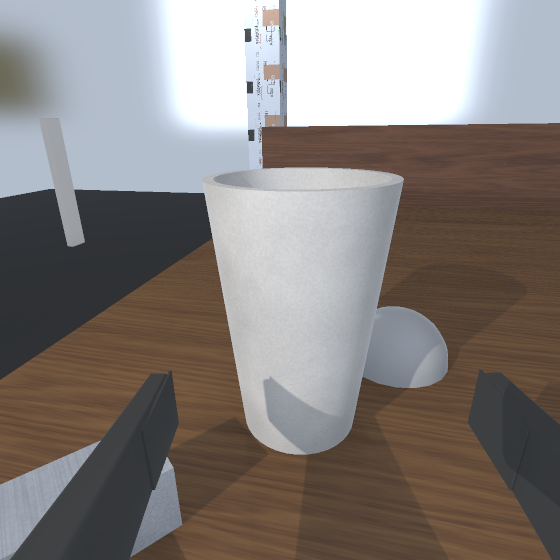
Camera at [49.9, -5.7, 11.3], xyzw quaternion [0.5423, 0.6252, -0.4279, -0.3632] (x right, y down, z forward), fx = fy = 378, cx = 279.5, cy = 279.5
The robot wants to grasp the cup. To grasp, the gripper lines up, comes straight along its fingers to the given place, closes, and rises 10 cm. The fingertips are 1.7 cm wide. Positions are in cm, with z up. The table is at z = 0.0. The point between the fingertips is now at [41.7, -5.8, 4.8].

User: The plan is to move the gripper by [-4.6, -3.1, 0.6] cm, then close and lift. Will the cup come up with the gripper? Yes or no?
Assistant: No

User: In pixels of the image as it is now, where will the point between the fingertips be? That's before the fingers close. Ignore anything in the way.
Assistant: [247, 299]

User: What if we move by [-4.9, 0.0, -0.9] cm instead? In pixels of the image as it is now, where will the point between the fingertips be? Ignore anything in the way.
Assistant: [328, 334]

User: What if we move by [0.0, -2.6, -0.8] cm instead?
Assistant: [228, 410]

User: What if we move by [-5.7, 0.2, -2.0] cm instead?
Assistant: [332, 348]

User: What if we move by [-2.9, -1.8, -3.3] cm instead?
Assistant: [274, 414]

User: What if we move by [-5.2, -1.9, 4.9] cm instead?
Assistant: [280, 180]

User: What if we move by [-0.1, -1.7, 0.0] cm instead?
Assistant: [260, 389]

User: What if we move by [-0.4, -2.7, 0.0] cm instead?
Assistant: [227, 378]

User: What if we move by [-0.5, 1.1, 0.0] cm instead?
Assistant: [366, 388]
